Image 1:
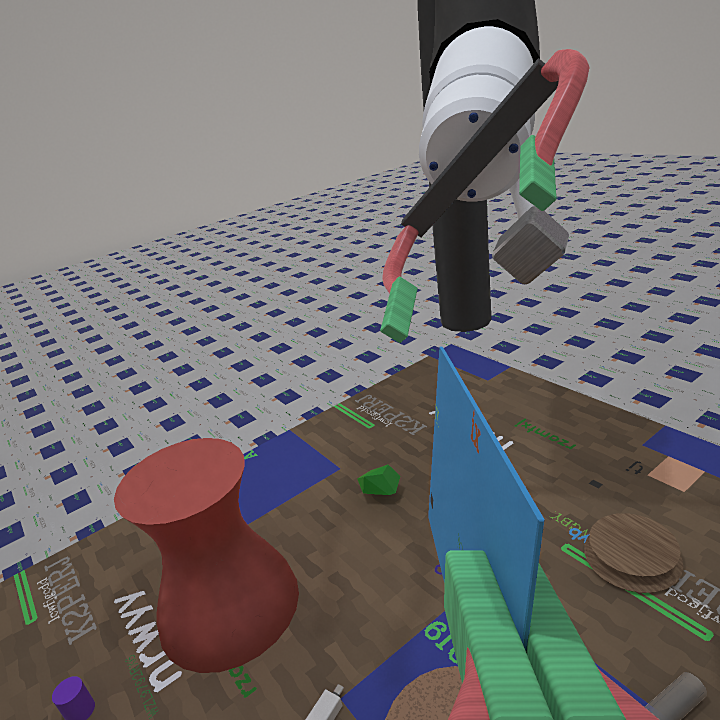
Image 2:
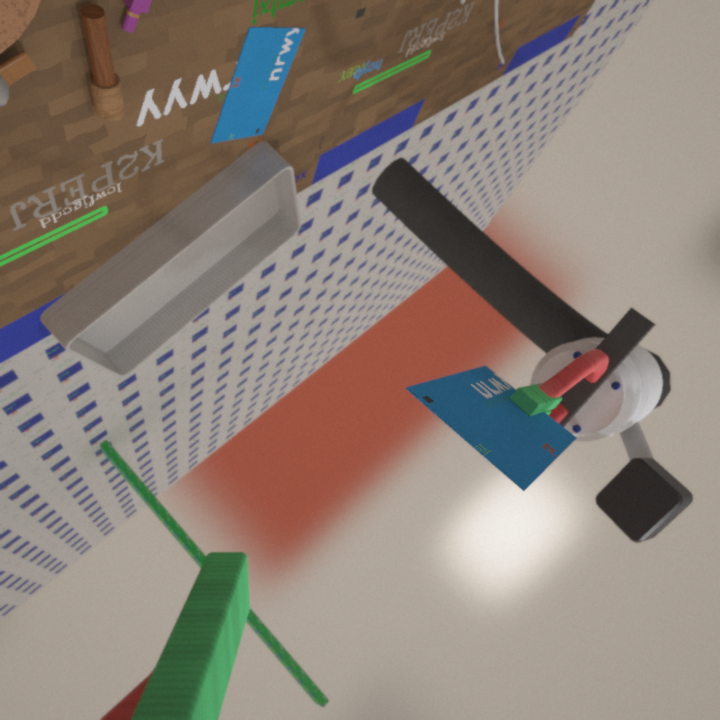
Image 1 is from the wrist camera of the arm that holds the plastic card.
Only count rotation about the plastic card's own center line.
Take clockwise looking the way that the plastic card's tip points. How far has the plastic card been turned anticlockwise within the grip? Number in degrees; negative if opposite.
-1

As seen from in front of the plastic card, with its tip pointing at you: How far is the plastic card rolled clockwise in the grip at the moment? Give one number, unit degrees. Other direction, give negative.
-1
